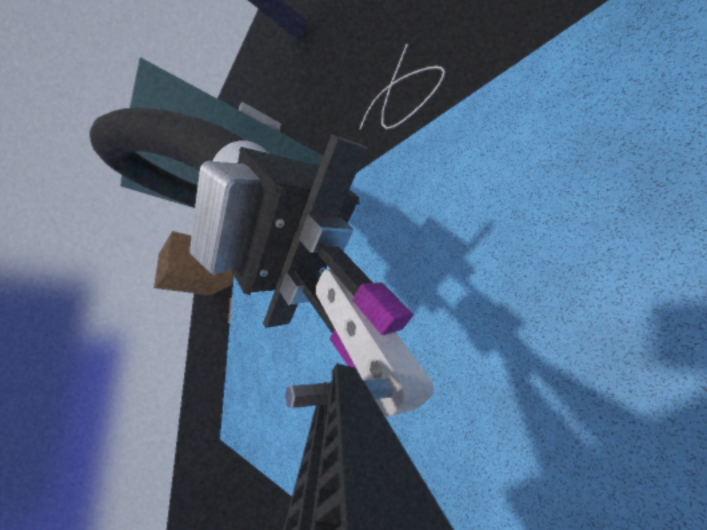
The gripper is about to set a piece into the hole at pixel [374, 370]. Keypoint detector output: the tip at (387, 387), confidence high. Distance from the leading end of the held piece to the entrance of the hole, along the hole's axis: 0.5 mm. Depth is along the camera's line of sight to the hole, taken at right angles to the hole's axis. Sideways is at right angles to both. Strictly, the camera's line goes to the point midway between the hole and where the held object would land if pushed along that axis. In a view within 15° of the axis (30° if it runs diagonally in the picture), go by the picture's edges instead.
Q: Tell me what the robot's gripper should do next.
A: Tilt the piece's back end 5 degrees toward the bottom of the picture and 2 degrees toward the viewer, pivoting on its tip. Shift the piece 7 mm toward the top of the picture and 6 mm away from the viewer. Then guide it straight in.
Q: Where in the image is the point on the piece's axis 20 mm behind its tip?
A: (343, 391)
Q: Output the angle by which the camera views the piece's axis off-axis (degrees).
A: 49
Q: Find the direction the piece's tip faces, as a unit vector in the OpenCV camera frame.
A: [0.89, 0.09, 0.45]
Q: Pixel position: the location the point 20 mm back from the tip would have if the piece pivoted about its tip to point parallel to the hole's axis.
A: (345, 397)
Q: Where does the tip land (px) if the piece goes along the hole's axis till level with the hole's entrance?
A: (388, 387)
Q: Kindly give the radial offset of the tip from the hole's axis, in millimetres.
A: 9
